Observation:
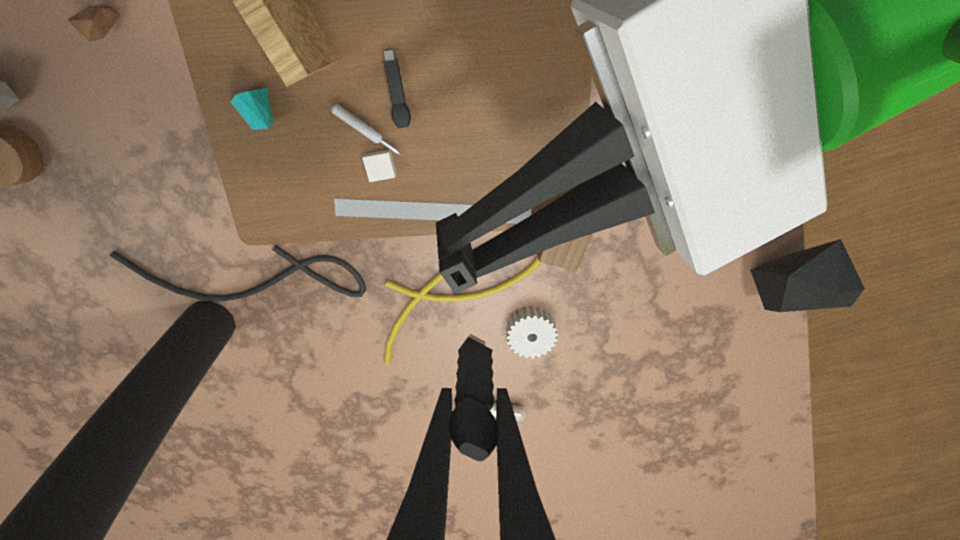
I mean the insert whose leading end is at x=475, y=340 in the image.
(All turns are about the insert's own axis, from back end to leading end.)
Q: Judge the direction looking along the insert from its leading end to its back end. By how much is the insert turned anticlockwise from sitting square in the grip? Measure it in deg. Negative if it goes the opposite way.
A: 31.9
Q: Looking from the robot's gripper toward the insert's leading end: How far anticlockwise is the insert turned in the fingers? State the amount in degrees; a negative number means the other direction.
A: -31.9
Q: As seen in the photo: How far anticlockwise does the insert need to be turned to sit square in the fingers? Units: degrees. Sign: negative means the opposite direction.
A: 31.9
